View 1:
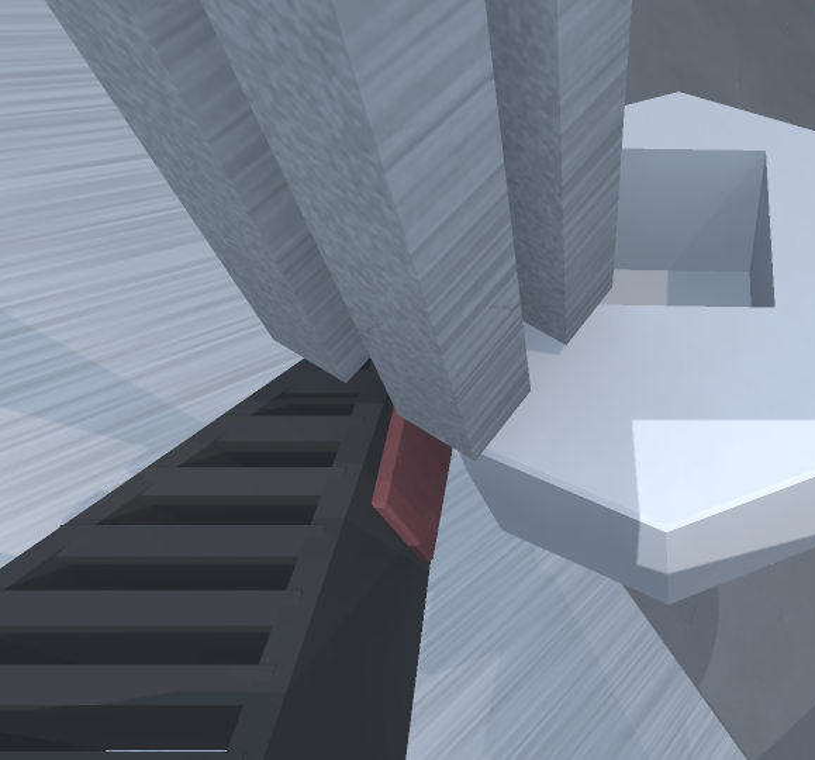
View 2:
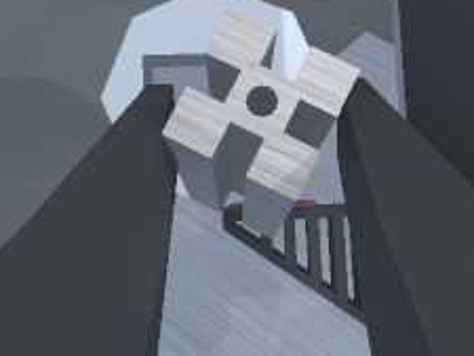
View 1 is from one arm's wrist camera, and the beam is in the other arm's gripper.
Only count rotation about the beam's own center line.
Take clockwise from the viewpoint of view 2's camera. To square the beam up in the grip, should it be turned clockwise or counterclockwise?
counterclockwise
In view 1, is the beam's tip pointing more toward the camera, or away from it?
away
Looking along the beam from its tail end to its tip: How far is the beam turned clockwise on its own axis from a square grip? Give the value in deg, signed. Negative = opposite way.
28
